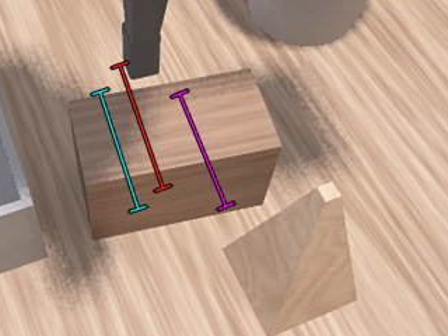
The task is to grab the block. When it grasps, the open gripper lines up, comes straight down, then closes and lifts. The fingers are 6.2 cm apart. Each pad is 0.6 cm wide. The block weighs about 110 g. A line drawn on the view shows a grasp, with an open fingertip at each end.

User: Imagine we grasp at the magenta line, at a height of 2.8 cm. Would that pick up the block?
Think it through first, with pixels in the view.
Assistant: Open fingertips: (179, 93) and (225, 206)
Way in: clear.
The fingers overlap it by 2.4 cm from their tips.
Width at the pads: 4.1 cm
Once gripped, the pads press on it head-on.
Weight: about 110 g
Center of mass: (170, 155), 1.4 cm horizontally from the middle of where it's gripped
The pads can hold that.
Answer: Yes.
